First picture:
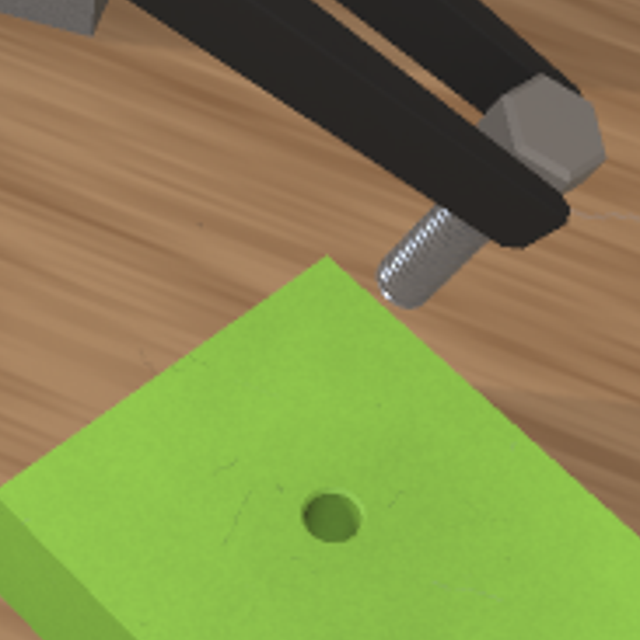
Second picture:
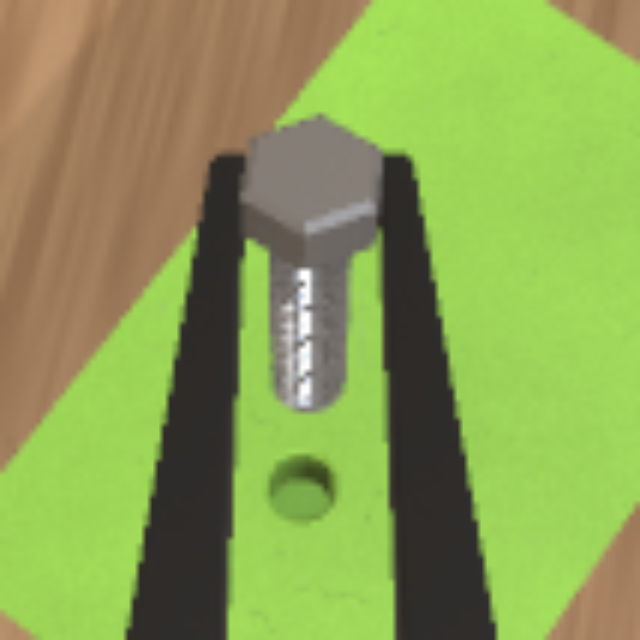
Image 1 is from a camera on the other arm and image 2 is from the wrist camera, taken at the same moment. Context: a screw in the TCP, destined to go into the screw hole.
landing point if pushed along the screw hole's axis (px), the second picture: [306, 480]
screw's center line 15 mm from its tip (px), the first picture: [484, 199]
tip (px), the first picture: [401, 283]
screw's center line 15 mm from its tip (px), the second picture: [310, 271]
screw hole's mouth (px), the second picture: [300, 485]
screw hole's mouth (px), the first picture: [333, 514]
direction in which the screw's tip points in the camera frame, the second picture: [-0.01, 0.61, 0.79]
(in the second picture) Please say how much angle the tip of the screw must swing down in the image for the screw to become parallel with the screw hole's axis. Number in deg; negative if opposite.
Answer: -20
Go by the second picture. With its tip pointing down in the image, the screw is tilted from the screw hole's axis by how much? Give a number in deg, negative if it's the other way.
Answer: 20
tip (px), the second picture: [308, 383]
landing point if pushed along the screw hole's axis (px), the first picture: [336, 519]
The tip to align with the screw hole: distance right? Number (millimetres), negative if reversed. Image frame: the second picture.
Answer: -0.5
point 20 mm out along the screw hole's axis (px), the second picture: [301, 447]
